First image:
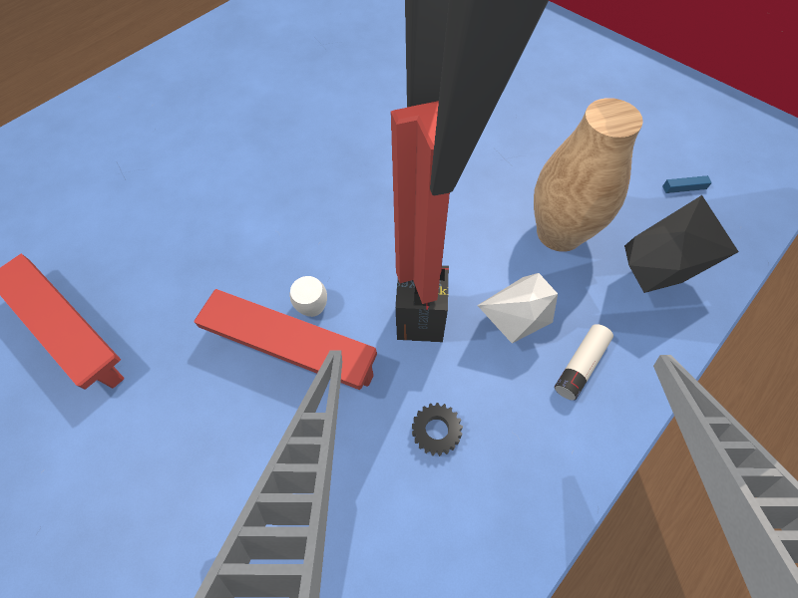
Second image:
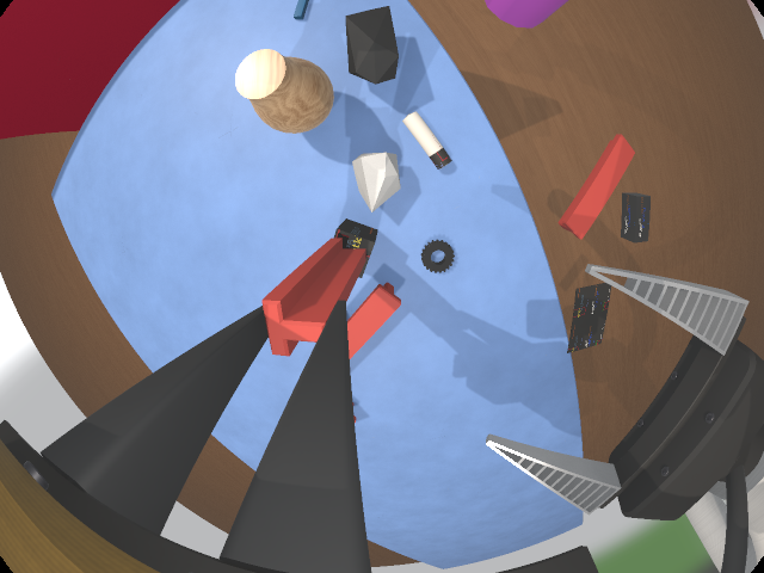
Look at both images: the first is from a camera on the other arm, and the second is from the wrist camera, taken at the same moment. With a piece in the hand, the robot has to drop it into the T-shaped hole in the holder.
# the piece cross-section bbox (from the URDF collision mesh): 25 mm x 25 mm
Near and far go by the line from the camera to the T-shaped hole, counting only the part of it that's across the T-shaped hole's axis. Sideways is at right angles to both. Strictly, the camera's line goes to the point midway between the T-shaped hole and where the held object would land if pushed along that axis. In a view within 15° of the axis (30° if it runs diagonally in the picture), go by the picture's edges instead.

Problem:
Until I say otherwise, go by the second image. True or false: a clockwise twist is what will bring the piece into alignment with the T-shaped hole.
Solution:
True
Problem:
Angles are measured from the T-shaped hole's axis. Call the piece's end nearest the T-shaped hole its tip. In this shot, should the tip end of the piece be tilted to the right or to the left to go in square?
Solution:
It should be tilted to the left.
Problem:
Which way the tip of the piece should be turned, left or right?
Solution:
It should be turned to the left.
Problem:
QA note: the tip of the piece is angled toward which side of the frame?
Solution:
Right
